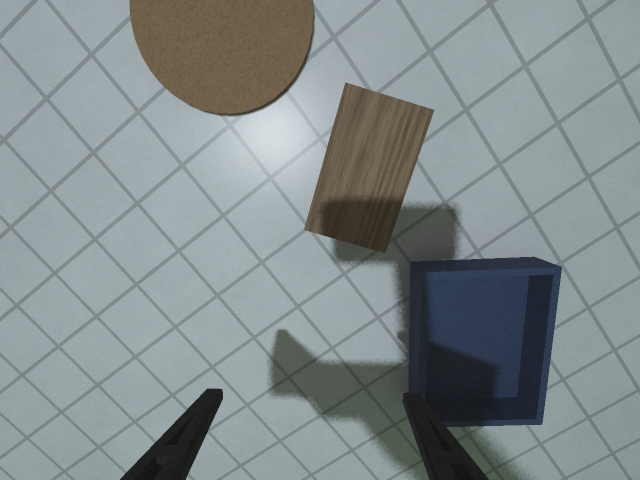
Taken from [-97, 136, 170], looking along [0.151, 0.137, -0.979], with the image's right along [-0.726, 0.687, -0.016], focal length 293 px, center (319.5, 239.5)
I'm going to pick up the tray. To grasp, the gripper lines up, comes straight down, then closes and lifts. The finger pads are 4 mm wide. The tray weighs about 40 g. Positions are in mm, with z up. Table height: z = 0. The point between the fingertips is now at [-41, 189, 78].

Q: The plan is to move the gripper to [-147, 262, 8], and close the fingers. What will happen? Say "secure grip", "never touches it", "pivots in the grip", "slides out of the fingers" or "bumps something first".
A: secure grip

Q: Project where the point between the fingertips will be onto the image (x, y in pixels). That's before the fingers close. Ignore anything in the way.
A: [538, 280]
